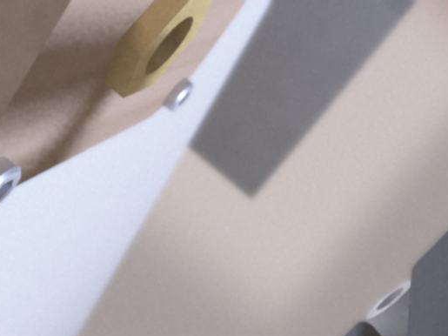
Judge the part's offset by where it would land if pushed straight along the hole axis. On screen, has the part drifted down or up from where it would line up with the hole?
Down
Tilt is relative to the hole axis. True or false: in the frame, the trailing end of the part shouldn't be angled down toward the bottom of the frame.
True
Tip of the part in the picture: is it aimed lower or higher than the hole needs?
higher
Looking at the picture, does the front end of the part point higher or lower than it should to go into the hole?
higher
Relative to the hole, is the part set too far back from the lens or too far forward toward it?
Too far forward toward the lens, 2 mm.
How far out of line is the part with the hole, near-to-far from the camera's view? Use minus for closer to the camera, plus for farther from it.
-2 mm
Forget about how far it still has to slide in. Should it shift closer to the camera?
No
